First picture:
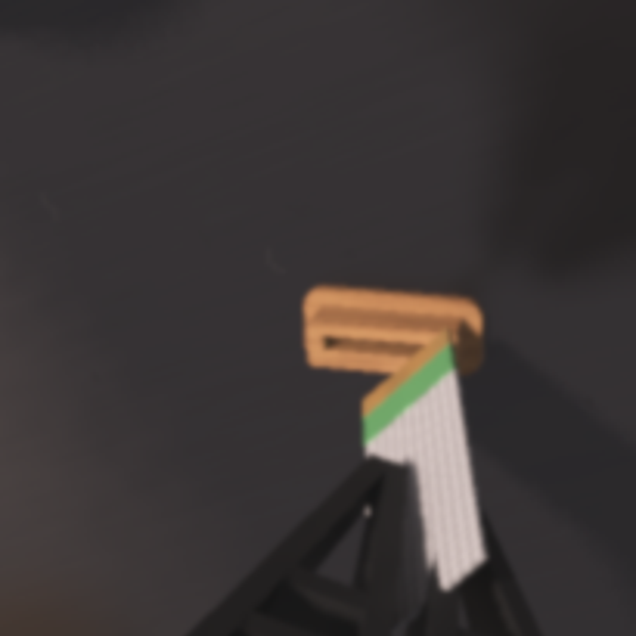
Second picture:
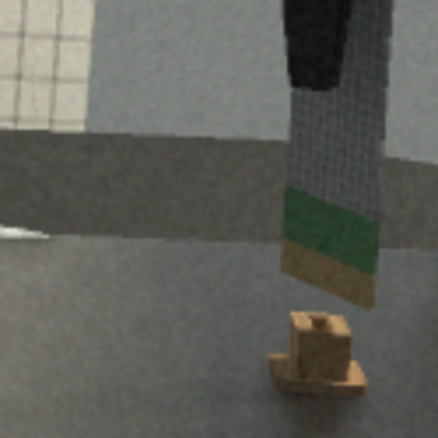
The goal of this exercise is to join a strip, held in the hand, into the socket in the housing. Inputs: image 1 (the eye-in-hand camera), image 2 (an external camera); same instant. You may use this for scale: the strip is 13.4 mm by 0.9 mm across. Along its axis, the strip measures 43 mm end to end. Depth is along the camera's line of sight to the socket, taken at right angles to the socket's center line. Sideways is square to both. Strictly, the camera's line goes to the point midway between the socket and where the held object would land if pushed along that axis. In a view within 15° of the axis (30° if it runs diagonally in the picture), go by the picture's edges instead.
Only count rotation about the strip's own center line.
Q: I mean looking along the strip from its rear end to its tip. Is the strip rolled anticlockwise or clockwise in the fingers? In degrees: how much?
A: clockwise, 24°
